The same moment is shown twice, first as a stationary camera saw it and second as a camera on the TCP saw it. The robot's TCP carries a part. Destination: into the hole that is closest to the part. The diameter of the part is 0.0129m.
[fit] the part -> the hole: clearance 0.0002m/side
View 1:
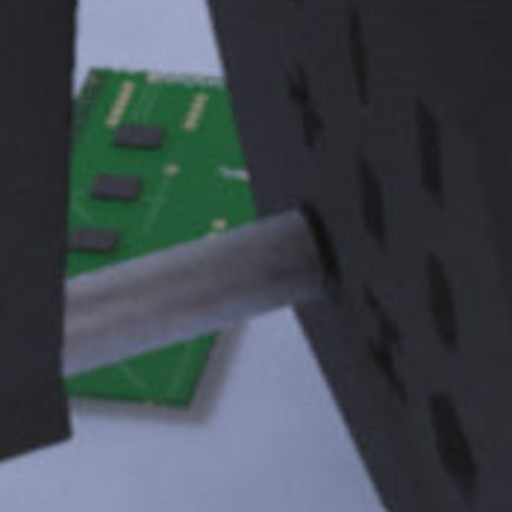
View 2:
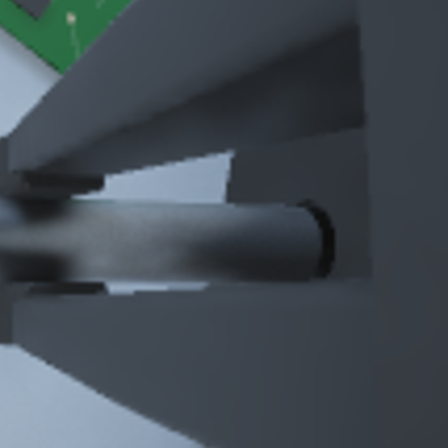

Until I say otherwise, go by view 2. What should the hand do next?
It's lined up and straight, so push it straight in.
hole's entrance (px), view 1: (320, 249)
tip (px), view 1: (312, 252)
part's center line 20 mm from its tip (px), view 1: (181, 292)
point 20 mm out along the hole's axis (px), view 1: (190, 290)
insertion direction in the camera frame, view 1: [0.90, -0.30, 0.30]
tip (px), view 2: (301, 245)
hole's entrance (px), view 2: (307, 245)
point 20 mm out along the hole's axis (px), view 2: (208, 243)
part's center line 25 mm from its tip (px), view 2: (174, 242)
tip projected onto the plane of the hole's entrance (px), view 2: (307, 245)
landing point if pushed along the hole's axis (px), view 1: (320, 249)
